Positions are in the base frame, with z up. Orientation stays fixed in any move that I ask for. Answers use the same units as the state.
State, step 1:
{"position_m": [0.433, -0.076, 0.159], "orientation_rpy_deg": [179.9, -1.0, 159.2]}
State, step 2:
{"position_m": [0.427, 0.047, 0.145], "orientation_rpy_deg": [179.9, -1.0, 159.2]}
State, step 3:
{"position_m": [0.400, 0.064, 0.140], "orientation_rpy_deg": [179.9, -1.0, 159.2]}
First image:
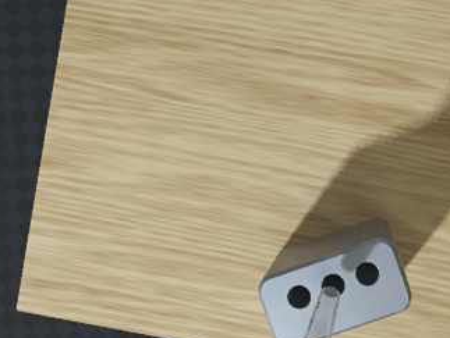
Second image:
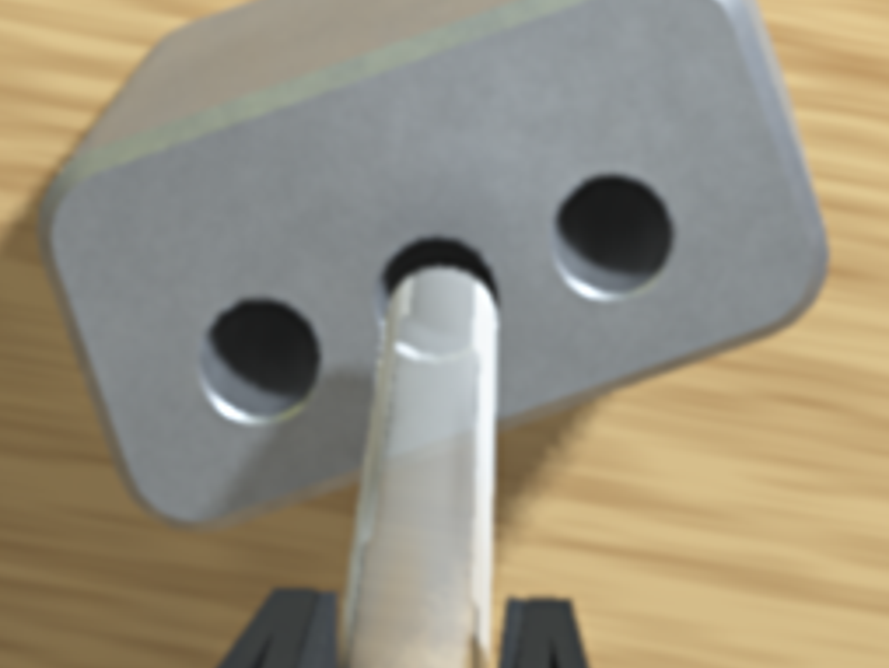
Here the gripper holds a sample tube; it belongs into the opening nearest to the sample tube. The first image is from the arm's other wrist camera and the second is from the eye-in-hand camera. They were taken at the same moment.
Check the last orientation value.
[179.9, -1.0, 159.2]
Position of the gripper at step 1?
[0.433, -0.076, 0.159]
